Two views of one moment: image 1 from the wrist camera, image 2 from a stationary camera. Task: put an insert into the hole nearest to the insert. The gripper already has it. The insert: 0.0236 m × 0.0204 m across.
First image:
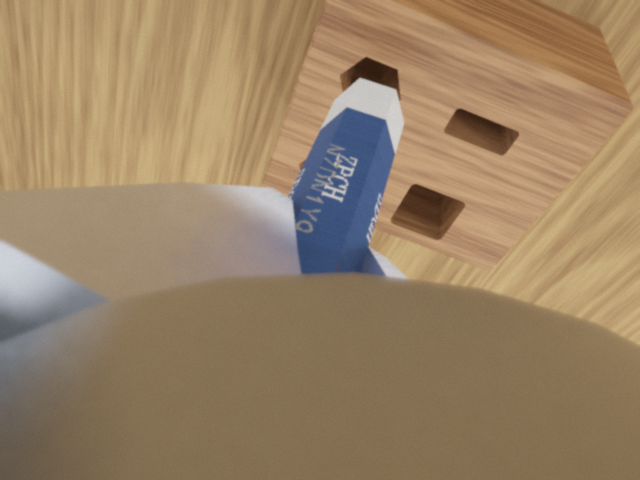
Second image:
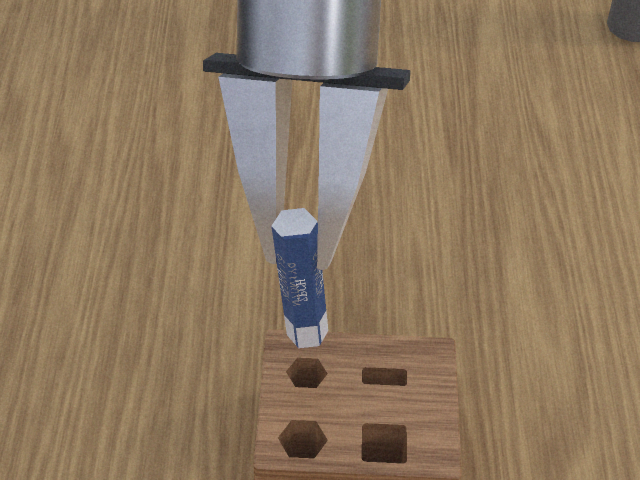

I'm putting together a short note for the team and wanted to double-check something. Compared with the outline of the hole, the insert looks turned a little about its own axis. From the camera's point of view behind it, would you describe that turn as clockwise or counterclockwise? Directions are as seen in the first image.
Counterclockwise
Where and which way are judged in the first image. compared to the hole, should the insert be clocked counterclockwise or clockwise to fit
clockwise
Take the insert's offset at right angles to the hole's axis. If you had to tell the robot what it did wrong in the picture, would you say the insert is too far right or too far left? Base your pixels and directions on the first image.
I'd say it's too far right.
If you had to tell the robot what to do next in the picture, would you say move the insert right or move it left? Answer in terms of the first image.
I'd say move it left.
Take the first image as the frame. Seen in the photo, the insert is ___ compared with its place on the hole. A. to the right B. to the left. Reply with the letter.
A
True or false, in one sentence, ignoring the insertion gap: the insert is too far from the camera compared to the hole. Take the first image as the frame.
False, it is not too far from the camera.
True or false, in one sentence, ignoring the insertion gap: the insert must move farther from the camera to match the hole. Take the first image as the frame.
True, it must move farther from the camera.
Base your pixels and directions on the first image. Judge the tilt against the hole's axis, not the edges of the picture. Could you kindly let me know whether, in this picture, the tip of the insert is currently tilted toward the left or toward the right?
The tip is tilted toward the right.
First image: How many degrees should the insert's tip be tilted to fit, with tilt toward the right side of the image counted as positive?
-5°
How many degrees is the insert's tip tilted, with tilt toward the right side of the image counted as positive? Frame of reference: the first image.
5°
